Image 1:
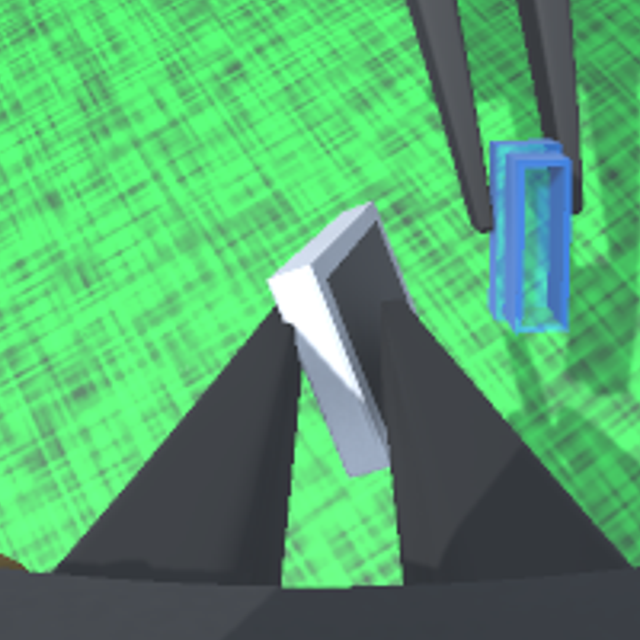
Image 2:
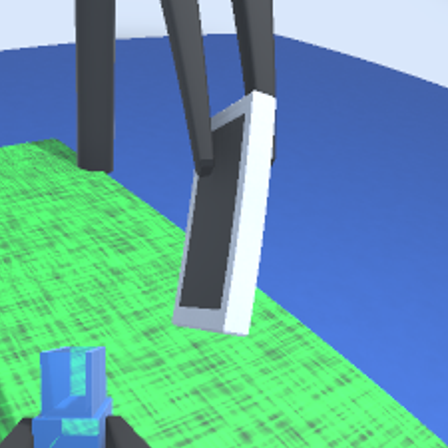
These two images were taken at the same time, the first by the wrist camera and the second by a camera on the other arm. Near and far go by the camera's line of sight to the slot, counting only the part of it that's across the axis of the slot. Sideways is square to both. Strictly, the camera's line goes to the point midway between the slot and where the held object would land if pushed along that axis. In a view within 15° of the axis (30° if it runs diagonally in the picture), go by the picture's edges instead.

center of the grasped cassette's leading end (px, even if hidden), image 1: (387, 278)
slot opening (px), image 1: (543, 247)
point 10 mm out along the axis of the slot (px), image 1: (555, 259)
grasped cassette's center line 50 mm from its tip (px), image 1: (337, 364)
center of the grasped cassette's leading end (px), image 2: (206, 330)
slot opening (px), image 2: (76, 349)
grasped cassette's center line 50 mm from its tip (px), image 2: (233, 130)
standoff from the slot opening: 4 mm
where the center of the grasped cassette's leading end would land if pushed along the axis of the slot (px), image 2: (206, 346)
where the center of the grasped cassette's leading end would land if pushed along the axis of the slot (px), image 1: (386, 274)

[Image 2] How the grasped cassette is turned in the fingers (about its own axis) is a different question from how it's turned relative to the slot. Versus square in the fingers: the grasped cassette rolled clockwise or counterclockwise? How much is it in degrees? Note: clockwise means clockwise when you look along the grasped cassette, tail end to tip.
counterclockwise, 21°

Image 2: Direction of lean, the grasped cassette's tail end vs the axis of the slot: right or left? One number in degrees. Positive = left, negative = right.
-11

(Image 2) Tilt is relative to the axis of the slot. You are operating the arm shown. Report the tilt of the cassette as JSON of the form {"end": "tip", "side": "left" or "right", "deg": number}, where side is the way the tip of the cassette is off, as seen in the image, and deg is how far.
{"end": "tip", "side": "left", "deg": 11}

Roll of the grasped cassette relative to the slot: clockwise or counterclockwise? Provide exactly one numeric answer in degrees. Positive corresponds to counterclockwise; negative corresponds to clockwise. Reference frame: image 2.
21

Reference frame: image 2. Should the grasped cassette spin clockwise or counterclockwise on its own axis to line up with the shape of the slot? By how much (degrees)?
clockwise, 21°
